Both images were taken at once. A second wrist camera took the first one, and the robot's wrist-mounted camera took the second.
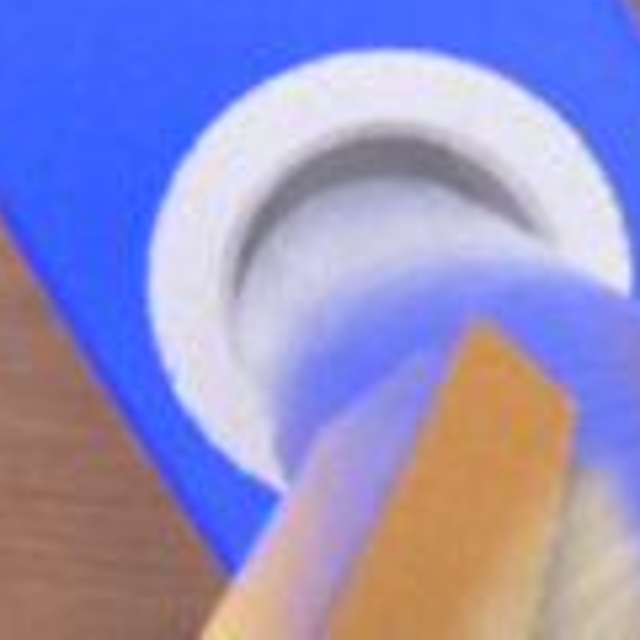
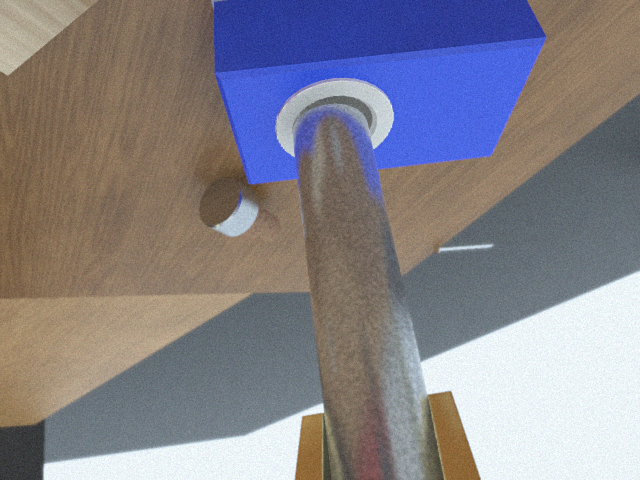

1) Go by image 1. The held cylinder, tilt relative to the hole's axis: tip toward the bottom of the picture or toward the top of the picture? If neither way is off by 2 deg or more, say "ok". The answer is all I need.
ok

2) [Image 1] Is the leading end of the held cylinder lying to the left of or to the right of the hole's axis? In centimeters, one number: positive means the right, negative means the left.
-0.1

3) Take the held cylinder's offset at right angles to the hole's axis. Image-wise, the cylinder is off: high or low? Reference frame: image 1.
Low

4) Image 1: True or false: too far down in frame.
True
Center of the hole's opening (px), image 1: x=394, y=289
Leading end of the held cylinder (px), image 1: x=392, y=328
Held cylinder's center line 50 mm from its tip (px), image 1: x=500, y=458
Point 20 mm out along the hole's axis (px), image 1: x=429, y=327
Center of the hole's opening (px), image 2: x=335, y=127
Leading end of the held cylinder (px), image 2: x=330, y=131
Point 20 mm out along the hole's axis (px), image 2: x=342, y=171
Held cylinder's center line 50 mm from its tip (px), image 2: x=351, y=256
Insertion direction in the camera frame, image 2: [-0.12, -0.87, 0.47]
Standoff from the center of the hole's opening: 0.3 cm
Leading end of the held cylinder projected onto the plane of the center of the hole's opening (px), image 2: x=328, y=124
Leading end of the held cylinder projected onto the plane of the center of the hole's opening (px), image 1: x=387, y=321
